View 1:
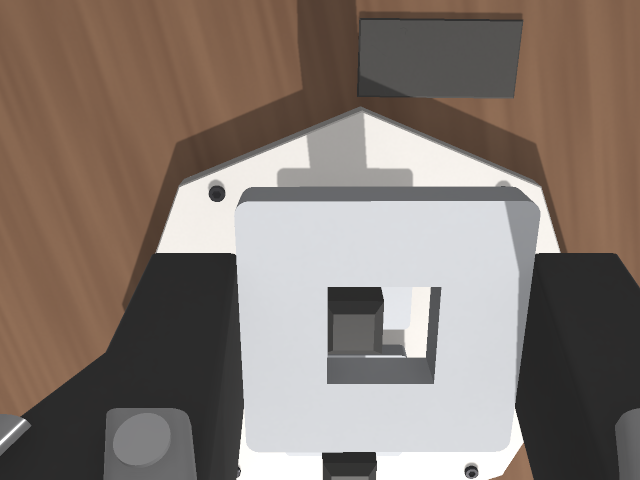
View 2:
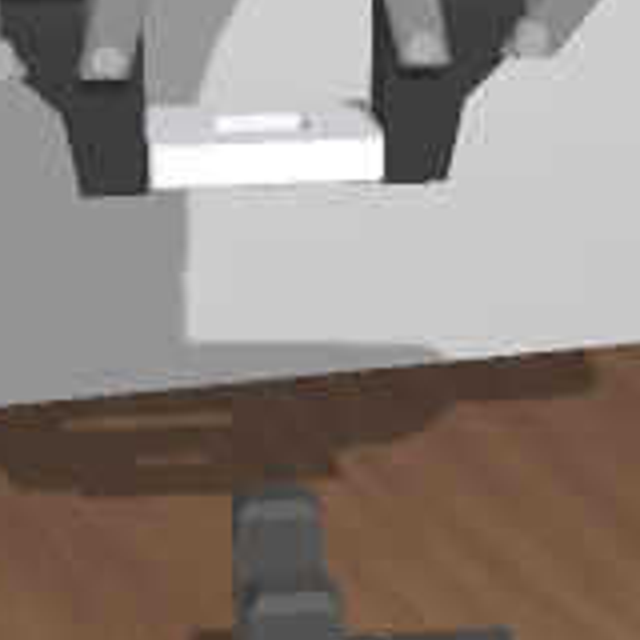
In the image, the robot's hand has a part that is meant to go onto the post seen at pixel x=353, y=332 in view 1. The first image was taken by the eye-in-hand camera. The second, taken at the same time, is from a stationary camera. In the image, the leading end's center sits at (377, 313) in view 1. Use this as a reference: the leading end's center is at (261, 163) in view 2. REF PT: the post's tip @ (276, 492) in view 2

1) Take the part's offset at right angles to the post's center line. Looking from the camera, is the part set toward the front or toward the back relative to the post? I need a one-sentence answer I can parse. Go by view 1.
It is set toward the front.
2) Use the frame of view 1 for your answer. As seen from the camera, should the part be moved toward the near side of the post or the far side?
far
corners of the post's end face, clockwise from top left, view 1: (333, 314), (374, 314), (373, 350), (332, 350)
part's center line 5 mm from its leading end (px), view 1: (381, 332)
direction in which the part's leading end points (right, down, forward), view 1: [0.00, -0.36, 0.93]
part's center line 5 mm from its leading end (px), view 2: (260, 128)
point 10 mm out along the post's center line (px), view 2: (274, 424)
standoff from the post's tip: 41.4 mm
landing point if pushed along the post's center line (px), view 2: (269, 442)
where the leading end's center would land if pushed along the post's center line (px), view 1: (358, 209)
